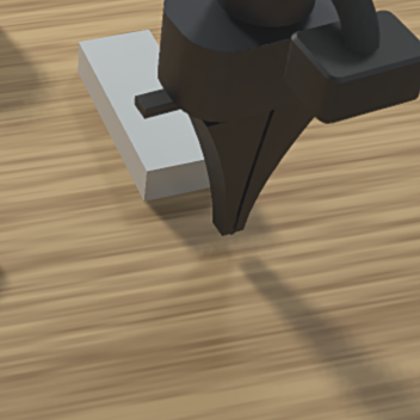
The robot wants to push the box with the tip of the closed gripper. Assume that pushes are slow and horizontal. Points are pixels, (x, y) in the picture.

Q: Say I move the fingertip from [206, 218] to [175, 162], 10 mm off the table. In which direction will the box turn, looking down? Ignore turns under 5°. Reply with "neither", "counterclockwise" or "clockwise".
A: neither

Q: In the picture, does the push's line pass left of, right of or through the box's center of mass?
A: Through it

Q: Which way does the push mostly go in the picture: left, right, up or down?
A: up
